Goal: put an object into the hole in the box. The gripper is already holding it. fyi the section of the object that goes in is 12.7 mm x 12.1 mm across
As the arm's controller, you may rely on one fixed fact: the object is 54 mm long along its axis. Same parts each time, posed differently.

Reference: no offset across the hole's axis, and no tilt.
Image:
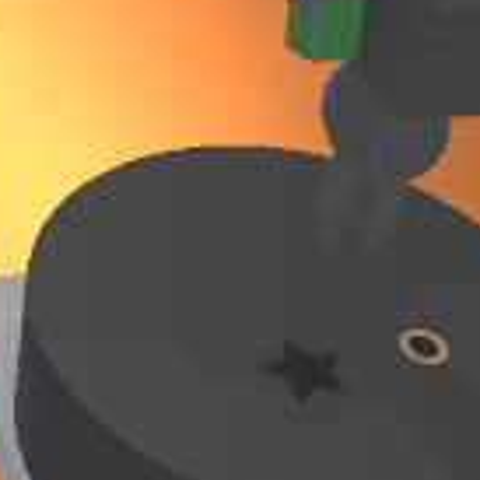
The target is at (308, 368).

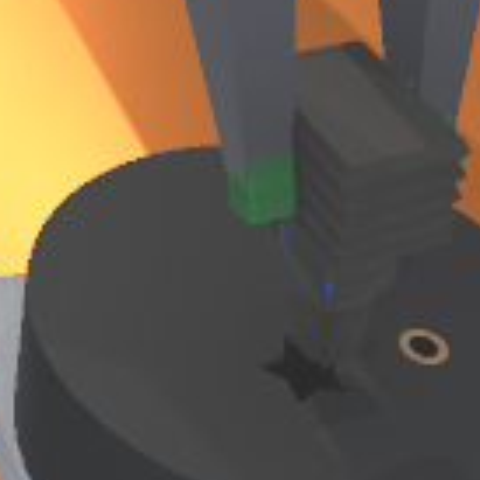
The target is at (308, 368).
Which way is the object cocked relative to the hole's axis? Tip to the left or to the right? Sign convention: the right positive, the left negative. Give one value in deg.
8.0
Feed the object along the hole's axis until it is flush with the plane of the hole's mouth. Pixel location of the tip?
(322, 368)
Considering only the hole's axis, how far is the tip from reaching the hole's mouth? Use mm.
2.4 mm

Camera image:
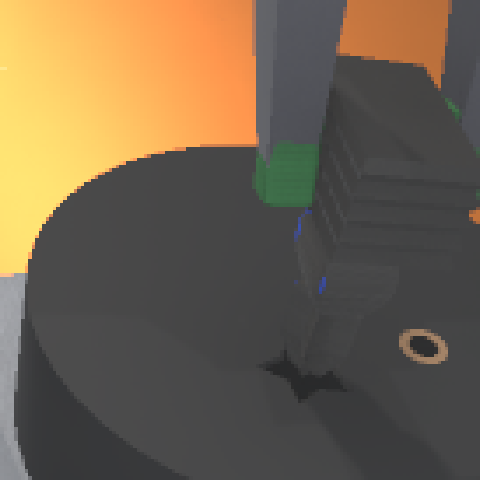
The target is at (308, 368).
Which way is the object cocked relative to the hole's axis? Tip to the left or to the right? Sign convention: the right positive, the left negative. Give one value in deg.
-1.8
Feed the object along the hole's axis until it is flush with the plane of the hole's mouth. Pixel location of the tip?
(307, 368)
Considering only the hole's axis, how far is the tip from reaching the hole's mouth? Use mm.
0.3 mm

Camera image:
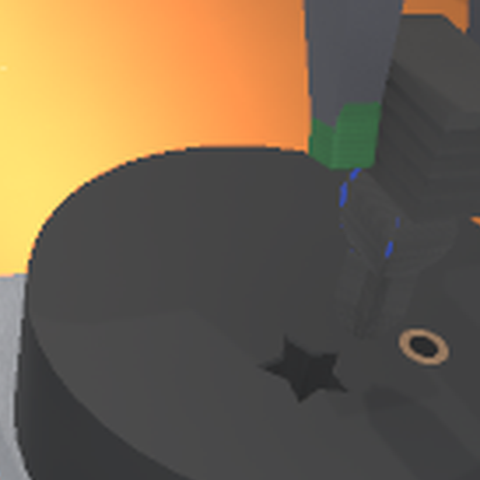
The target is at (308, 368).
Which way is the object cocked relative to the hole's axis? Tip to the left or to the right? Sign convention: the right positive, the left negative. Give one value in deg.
0.8
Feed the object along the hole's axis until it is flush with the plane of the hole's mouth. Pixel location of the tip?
(350, 361)
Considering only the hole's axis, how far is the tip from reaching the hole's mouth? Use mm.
7.3 mm

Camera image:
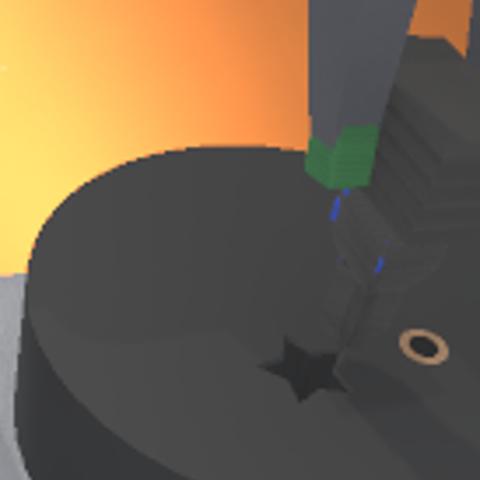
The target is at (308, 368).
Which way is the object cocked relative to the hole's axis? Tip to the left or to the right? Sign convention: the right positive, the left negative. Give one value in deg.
-2.8
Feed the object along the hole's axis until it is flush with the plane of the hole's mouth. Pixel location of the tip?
(340, 353)
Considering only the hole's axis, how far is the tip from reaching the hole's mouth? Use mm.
3.1 mm

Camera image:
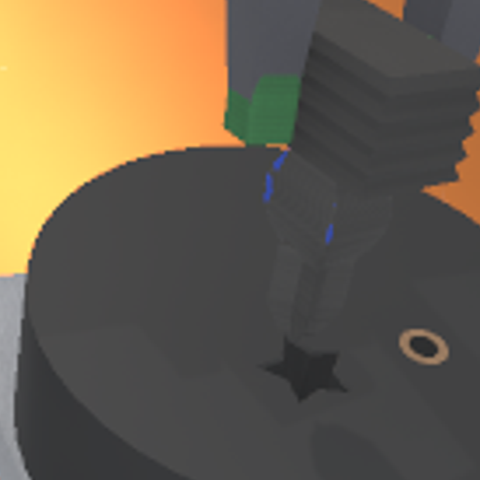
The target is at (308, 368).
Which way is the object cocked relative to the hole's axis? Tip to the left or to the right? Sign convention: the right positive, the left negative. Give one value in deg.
2.3
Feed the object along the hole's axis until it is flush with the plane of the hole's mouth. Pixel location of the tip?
(282, 378)
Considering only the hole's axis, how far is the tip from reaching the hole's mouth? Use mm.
11.2 mm
